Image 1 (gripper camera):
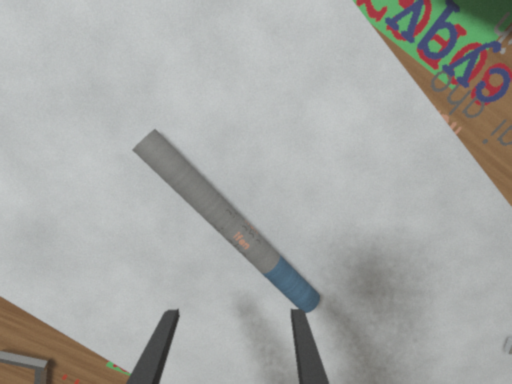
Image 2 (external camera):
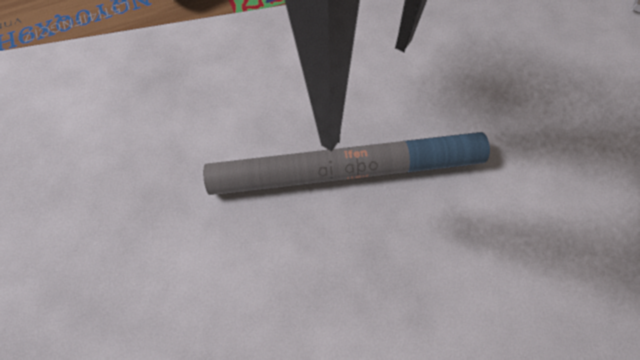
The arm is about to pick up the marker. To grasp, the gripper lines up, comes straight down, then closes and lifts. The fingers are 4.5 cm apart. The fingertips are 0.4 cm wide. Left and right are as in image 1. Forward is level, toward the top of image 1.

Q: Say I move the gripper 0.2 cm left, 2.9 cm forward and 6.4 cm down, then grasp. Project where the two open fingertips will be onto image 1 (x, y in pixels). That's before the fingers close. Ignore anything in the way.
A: (196, 187) and (277, 187)

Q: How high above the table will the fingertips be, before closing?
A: 0.4 cm

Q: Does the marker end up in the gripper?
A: No.

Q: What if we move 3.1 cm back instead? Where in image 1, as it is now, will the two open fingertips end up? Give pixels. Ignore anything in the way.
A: (186, 366) and (287, 366)

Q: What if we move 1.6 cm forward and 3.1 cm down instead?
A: (191, 239) and (285, 238)
